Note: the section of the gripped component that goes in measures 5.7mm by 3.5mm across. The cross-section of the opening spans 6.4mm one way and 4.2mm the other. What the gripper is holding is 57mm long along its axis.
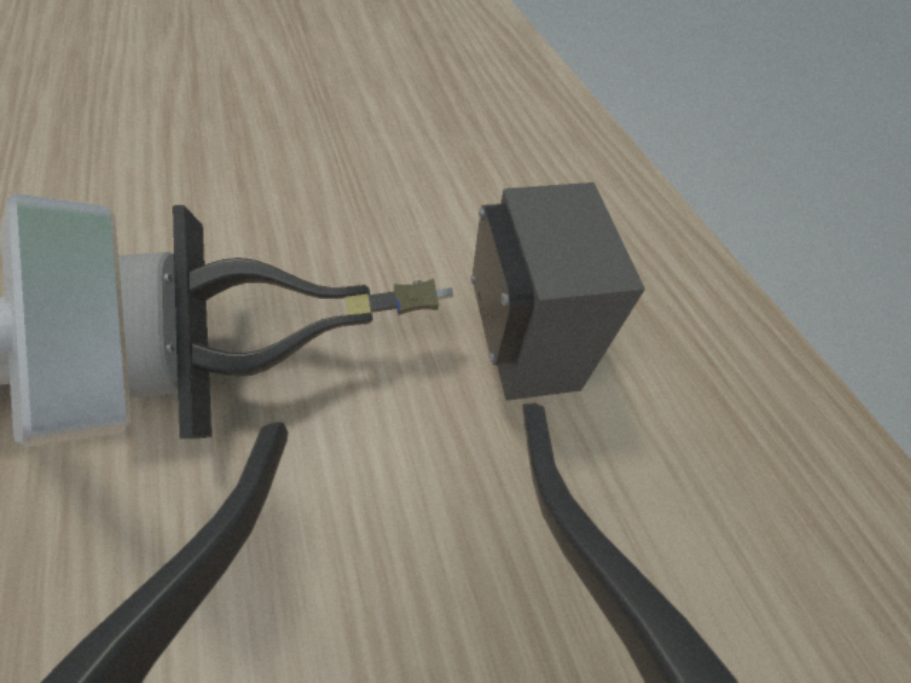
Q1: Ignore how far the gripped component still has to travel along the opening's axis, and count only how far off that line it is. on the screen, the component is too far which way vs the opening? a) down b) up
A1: b

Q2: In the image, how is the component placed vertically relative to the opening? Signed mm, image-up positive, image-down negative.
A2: +4.3 mm

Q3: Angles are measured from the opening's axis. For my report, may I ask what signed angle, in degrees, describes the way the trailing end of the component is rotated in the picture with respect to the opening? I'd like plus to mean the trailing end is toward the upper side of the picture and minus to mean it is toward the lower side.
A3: -2.5°

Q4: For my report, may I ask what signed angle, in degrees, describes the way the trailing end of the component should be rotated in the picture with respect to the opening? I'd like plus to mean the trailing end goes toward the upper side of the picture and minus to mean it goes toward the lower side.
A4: +2.5°

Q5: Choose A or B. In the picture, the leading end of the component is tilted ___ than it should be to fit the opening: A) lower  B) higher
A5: B
